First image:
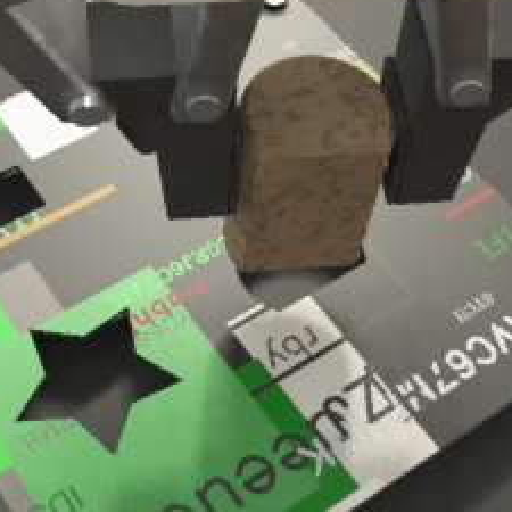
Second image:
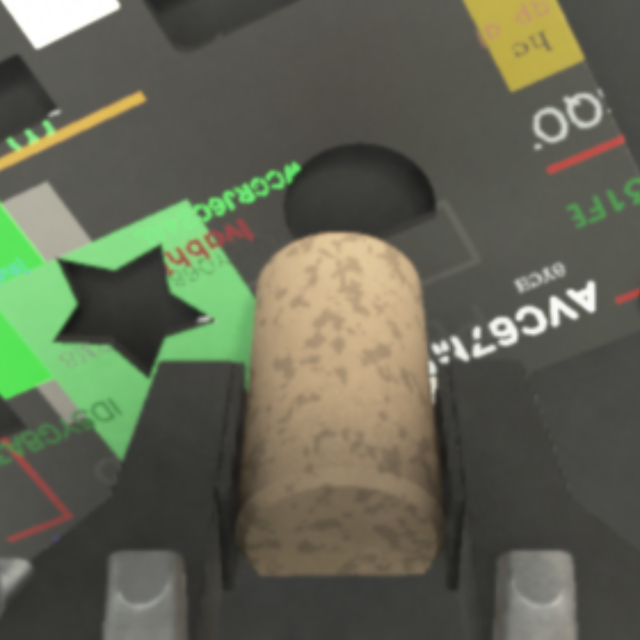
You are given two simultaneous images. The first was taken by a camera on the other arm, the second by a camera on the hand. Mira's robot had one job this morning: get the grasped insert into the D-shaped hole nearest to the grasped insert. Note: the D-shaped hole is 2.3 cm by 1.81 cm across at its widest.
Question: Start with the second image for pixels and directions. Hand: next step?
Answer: Swing the grasped insert's back end 7° nearer to the camera, pivoting on its leading end. Roll it 28° anticlockwise, as seen from its back end. Shift the grasped insert 3 mm to the right and 4 mm nearer to the camera. Then push it straight in.
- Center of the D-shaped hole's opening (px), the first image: (300, 260)
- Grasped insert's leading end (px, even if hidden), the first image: (291, 236)
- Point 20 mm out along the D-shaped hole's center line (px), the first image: (309, 188)
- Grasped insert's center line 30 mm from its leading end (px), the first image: (313, 134)
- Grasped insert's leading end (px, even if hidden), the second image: (338, 288)
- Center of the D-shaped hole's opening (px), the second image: (359, 209)
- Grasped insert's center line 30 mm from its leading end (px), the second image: (340, 496)
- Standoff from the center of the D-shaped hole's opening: 13 mm
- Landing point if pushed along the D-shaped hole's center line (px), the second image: (339, 230)
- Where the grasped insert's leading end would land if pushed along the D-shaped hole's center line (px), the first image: (286, 280)
